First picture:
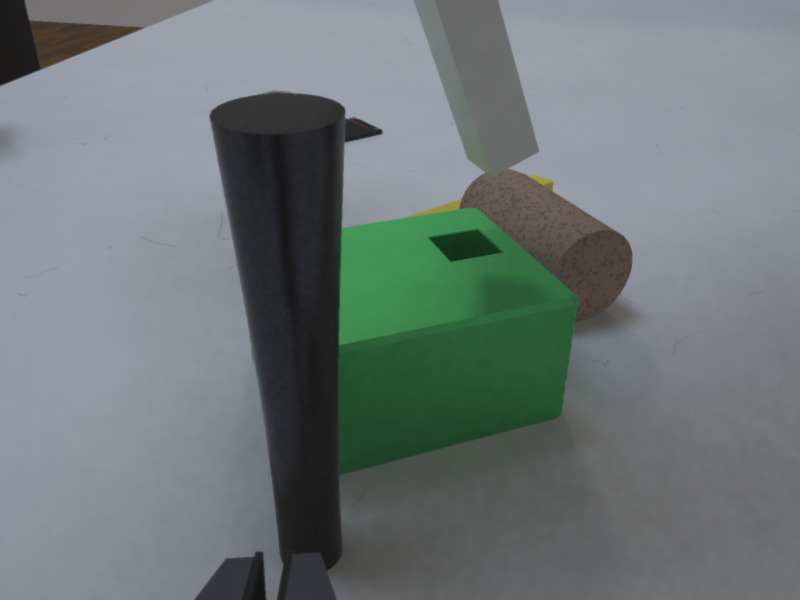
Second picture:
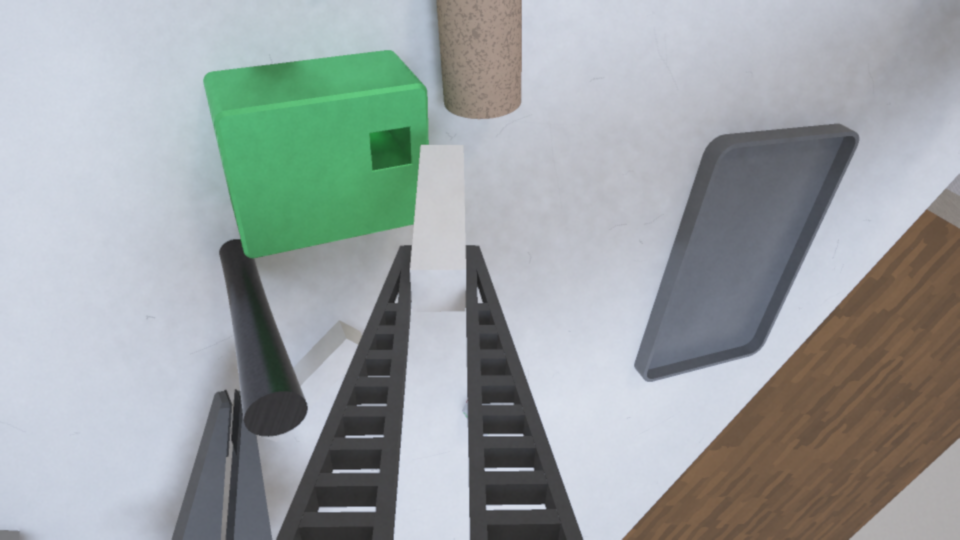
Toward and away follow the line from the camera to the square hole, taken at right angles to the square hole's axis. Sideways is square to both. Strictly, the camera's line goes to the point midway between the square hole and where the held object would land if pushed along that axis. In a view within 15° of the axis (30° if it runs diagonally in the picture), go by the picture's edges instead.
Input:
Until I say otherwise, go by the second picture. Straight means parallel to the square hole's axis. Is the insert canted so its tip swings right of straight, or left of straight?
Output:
Right

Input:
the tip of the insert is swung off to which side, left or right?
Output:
right

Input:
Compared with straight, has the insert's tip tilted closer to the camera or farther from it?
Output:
Farther from the camera.

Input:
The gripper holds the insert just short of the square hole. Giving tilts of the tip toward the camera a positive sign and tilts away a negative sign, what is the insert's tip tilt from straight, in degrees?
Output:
-11°

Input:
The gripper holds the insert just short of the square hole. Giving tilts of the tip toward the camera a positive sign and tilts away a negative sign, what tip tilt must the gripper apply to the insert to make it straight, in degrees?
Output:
+11°

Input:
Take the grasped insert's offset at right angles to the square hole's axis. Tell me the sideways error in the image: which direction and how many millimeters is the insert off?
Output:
Right, 10.5 mm

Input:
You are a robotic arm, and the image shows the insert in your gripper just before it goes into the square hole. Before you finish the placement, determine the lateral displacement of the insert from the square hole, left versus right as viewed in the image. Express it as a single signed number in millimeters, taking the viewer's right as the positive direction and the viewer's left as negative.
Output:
+10.5 mm
